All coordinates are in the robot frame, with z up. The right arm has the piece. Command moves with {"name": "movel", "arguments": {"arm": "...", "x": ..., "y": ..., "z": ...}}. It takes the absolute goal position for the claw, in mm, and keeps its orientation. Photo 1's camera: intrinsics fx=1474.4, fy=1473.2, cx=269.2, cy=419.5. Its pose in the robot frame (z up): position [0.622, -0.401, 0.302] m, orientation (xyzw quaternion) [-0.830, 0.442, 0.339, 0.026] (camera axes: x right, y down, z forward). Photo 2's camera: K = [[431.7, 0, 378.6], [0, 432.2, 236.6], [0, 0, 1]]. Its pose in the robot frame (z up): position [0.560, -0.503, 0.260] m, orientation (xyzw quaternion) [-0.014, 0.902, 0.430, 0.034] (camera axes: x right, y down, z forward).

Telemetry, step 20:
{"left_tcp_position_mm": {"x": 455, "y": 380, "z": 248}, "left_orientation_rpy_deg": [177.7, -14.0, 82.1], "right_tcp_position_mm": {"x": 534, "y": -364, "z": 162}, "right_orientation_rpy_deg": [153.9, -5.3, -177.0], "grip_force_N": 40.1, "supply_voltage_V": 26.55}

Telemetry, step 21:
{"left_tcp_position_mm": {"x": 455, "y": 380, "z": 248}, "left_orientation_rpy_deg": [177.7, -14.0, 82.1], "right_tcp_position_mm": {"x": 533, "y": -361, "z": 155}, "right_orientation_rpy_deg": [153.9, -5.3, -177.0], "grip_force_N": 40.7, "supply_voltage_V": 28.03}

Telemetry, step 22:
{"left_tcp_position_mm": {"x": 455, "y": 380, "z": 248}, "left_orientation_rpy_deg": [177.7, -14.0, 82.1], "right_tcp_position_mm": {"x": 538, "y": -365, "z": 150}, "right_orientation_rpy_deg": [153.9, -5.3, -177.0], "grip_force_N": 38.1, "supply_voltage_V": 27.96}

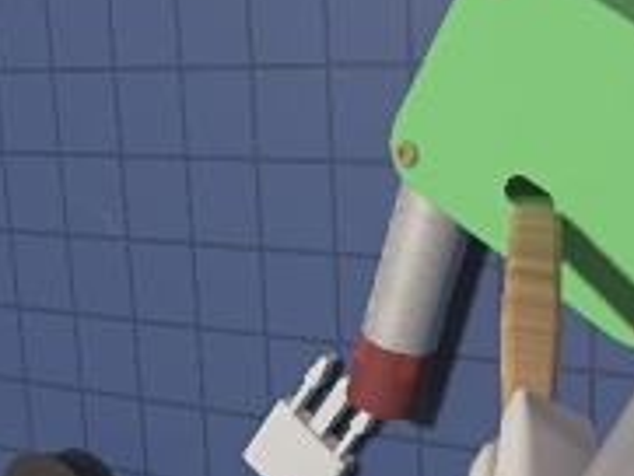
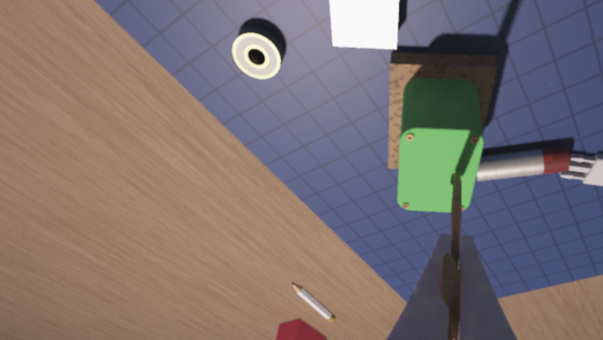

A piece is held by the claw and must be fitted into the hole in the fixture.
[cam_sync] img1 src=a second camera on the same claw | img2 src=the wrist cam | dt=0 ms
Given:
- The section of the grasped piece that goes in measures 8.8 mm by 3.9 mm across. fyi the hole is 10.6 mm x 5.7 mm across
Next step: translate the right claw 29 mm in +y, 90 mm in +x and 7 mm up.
{"name": "movel", "arguments": {"arm": "right", "x": 628, "y": -336, "z": 157}}
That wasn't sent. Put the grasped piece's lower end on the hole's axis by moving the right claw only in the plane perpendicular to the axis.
{"name": "movel", "arguments": {"arm": "right", "x": 539, "y": -362, "z": 150}}
